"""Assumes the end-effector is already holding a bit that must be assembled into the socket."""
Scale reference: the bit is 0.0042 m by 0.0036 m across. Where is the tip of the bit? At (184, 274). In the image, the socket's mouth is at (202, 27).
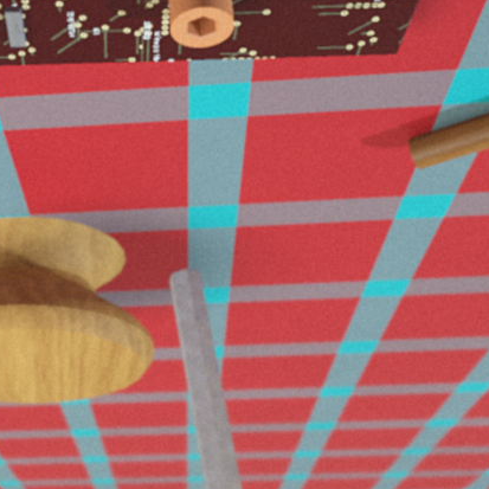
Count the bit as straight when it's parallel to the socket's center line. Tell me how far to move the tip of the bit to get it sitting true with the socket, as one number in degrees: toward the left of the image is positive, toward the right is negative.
-6.5°
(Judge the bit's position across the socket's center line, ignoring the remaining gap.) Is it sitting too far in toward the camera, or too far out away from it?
Too far in toward the camera
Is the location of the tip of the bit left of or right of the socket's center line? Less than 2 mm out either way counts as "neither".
Left
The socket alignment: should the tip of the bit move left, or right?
Right
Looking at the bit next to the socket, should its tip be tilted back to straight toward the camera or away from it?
Its tip should be tilted back toward the camera.
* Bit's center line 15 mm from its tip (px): (205, 388)
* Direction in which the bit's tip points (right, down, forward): [-0.11, -0.87, 0.49]
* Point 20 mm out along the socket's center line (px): (211, 148)
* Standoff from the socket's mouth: 38.4 mm
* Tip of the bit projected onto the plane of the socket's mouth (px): (170, 27)
